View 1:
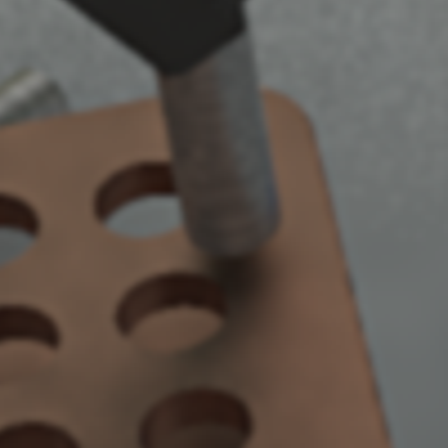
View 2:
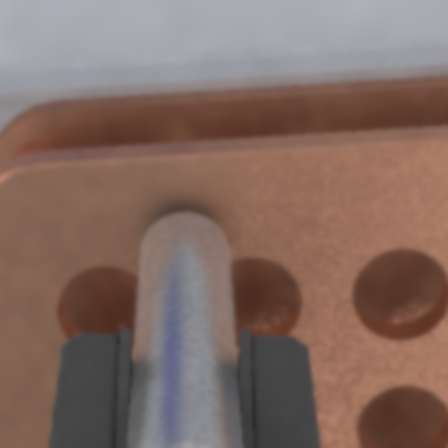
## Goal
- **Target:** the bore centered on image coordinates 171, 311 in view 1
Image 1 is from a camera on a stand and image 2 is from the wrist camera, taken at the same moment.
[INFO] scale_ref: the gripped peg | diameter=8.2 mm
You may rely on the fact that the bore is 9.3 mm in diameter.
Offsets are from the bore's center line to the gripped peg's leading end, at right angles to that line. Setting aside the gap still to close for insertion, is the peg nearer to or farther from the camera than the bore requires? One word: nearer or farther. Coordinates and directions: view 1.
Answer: farther
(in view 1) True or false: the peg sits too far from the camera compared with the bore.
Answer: True
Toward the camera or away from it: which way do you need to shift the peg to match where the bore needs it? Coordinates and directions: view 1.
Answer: Toward
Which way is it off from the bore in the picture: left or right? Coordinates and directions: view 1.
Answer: Right
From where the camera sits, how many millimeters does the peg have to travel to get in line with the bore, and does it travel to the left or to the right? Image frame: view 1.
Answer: 6.2 mm, to the left
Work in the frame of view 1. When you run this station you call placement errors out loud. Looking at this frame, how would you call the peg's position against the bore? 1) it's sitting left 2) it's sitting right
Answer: 2
